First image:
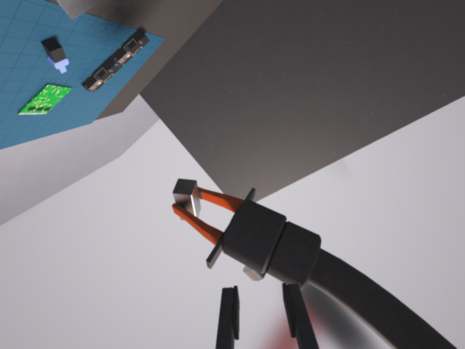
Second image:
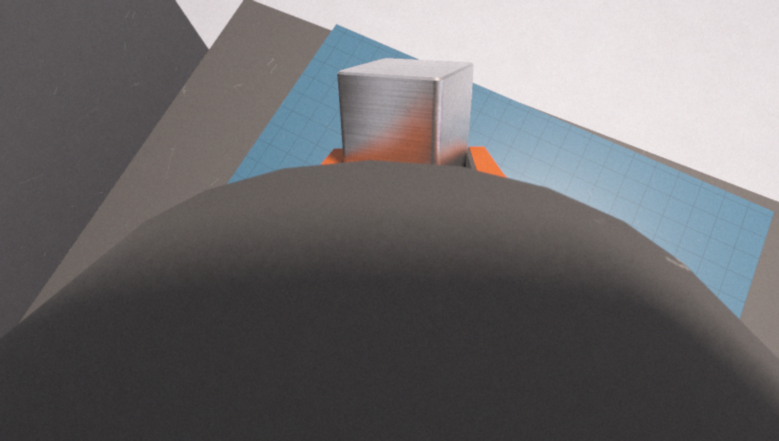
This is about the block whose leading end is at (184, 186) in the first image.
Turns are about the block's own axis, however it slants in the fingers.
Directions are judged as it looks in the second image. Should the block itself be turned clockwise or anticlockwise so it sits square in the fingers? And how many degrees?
Anticlockwise, 22°
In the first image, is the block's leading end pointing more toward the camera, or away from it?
Toward
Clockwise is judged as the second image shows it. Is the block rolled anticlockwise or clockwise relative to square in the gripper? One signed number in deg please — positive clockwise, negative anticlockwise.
22
